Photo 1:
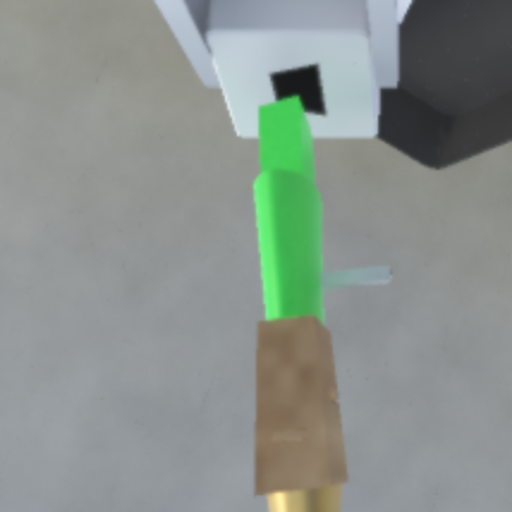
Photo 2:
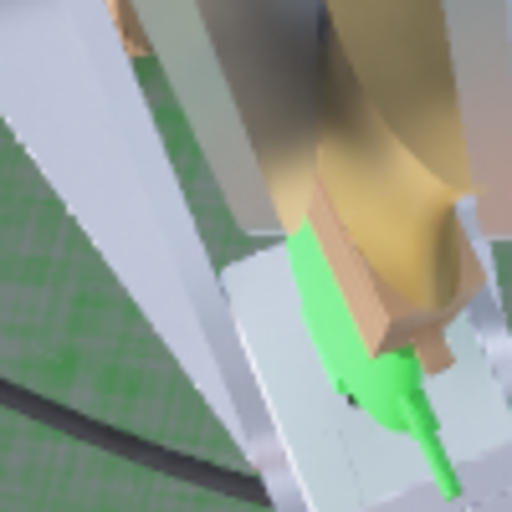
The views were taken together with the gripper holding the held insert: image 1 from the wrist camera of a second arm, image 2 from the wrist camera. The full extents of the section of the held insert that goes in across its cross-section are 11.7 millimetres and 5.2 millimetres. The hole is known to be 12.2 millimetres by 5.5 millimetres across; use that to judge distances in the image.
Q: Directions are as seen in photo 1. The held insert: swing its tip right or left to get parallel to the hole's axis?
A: Right

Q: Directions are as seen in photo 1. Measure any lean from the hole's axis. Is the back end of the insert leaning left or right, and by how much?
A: Right, 8°

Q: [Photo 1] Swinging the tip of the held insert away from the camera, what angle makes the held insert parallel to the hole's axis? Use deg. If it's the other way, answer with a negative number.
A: +8

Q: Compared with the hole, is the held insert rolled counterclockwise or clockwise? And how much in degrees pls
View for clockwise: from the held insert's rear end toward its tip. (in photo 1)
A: 2° counterclockwise
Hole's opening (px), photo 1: (298, 91)
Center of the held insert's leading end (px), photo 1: (284, 113)
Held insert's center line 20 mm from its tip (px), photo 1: (293, 278)
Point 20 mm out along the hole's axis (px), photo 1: (285, 243)
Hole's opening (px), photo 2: (366, 351)
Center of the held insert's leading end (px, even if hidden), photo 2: (346, 342)
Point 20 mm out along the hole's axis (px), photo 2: (340, 257)
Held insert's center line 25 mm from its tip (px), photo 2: (364, 251)
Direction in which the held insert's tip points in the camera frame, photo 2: [-0.17, 0.40, 0.90]
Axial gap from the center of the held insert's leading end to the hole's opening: 3.3 mm
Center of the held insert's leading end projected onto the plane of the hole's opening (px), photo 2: (350, 357)
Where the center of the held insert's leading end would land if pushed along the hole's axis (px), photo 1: (286, 90)
